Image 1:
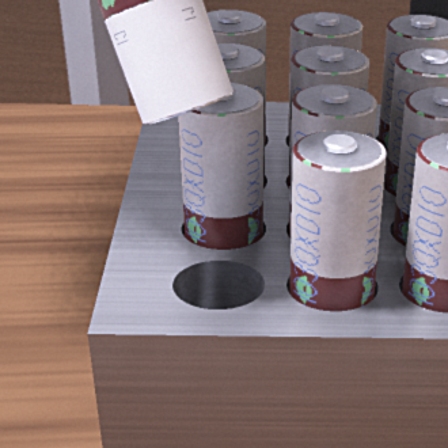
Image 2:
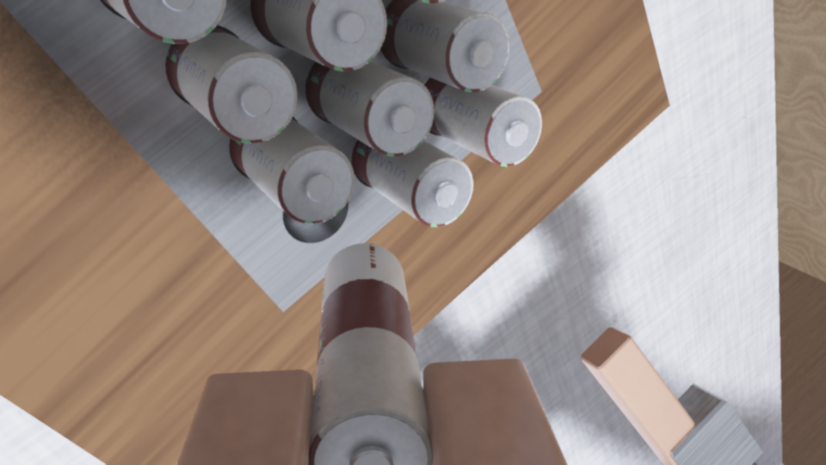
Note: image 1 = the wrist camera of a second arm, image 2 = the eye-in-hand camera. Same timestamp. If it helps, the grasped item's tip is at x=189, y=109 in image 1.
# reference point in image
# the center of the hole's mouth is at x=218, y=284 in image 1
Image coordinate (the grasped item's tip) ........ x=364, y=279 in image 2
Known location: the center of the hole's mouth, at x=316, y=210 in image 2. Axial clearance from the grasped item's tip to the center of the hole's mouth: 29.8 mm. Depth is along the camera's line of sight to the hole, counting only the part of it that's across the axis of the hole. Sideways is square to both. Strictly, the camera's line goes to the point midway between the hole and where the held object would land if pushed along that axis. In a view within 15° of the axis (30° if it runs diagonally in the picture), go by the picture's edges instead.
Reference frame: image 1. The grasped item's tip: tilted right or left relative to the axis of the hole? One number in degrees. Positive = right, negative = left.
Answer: 17.9

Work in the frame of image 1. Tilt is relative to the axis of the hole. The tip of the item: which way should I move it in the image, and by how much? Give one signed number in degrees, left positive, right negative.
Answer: 17.9°

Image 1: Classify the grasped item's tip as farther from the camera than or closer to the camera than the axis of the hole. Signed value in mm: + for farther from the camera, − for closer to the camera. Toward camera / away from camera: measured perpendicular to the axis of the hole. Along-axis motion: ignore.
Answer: 1.3

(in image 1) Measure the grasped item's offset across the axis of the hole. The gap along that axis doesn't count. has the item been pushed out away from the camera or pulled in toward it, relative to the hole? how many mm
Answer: pushed out away from the camera, 1.3 mm

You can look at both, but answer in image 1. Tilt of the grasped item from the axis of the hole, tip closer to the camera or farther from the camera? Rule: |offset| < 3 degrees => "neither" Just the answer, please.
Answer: closer

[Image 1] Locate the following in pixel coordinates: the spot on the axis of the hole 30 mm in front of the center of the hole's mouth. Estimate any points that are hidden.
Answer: x=213, y=112

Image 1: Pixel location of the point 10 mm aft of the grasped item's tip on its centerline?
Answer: x=165, y=42

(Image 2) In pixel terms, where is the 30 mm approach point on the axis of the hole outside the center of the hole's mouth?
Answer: x=382, y=269

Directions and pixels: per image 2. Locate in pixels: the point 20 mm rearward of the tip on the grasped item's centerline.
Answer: x=366, y=333

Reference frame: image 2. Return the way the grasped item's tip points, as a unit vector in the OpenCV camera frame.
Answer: [-0.08, -0.35, 0.93]

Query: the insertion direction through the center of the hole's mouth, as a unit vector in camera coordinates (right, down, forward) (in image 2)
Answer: [-0.51, -0.38, 0.77]

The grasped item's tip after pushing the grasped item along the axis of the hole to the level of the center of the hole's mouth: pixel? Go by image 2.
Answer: x=300, y=218

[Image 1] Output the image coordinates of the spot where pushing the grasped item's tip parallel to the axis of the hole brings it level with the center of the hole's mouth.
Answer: x=196, y=280
